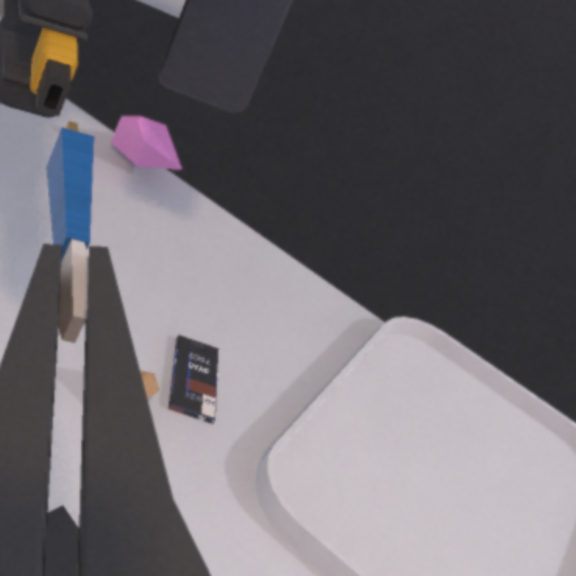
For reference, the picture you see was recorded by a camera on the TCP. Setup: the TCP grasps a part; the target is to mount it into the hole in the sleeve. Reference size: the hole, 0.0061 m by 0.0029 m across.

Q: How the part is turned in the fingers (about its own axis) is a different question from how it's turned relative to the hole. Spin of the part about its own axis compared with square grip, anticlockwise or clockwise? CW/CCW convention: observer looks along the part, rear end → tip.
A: Clockwise
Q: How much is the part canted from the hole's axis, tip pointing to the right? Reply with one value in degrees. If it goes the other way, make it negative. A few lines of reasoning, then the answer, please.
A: Tip at (69, 132)
50 mm back along its center line: (73, 301)
If it were straight, that would be at (71, 300)
The difference has a component of 1.9 px to the right
At about 6.22 px/mm, that's 1.9 / 6.22 = 0.3 mm
Its rear end leans asin(0.3 / 50) = 0° that way
Answer: 0
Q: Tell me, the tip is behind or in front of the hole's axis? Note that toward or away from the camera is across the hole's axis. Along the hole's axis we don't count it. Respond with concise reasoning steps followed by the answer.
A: Tip at (69, 132), hole at (53, 97)
Gap along the axis ≈ 11.7 mm
Pushed straight in, it lands at (69, 103)
Its miss has a component of 6.0 px away from the viewer
Scale that way ≈ 3.98 px/mm
Offset = 6.0 / 3.98 = 1.5 mm
Answer: Behind
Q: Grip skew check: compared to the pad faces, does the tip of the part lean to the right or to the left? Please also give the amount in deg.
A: 3° left
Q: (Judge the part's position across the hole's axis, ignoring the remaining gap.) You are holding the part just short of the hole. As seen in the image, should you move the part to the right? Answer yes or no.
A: No
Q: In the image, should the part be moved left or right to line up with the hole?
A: Left
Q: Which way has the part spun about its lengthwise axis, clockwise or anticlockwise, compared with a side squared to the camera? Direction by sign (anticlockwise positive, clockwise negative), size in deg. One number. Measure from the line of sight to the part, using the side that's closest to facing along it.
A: -20
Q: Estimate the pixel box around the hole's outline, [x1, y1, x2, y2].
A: [42, 83, 63, 110]
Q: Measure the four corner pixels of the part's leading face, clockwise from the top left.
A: (68, 119), (78, 122), (70, 143), (60, 141)
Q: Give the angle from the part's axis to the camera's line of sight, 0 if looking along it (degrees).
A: 33
